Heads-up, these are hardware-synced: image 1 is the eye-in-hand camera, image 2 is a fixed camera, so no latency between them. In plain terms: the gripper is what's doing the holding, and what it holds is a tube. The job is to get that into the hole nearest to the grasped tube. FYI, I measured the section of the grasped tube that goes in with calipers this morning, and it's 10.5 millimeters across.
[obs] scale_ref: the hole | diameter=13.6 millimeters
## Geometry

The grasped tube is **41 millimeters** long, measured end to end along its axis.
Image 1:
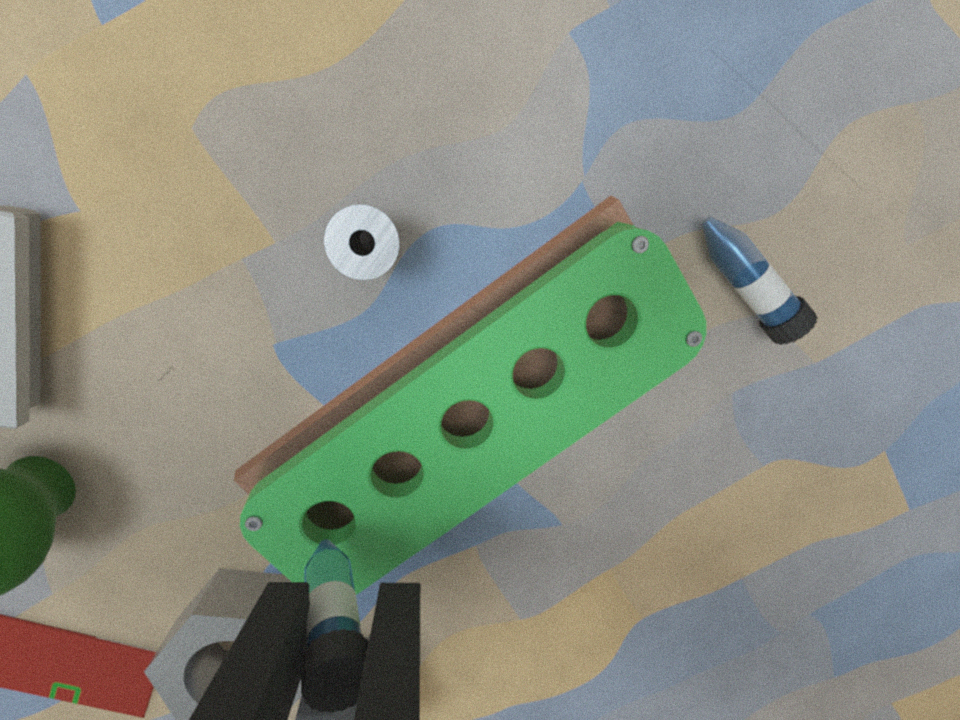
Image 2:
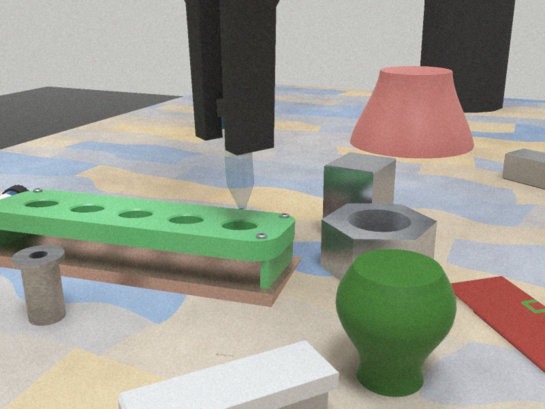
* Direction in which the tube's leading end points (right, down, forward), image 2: [0.07, 0.99, 0.12]
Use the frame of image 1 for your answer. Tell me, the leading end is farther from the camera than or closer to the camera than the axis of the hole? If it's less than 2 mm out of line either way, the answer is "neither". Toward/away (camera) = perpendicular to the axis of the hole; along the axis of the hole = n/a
neither
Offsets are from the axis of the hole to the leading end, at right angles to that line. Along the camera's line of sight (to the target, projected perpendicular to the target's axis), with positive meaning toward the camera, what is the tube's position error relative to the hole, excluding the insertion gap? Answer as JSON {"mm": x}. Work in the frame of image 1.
{"mm": -1.2}
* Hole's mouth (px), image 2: [239, 224]
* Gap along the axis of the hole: 6.2 mm
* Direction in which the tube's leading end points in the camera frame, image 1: [-0.31, -0.32, 0.90]
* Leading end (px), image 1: [325, 544]
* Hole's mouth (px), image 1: [328, 525]
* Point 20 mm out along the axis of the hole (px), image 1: [319, 578]
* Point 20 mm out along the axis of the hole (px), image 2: [240, 173]
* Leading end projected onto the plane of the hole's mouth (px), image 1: [328, 528]
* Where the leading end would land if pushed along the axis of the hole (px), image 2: [242, 224]
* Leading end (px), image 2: [242, 208]
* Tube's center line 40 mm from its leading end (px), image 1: [338, 677]
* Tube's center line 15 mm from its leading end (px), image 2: [239, 169]
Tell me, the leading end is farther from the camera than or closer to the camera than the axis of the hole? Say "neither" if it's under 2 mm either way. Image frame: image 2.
neither
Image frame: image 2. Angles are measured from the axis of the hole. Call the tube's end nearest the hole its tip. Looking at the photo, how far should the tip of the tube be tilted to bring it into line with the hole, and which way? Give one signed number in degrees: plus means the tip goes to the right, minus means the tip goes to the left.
-5°
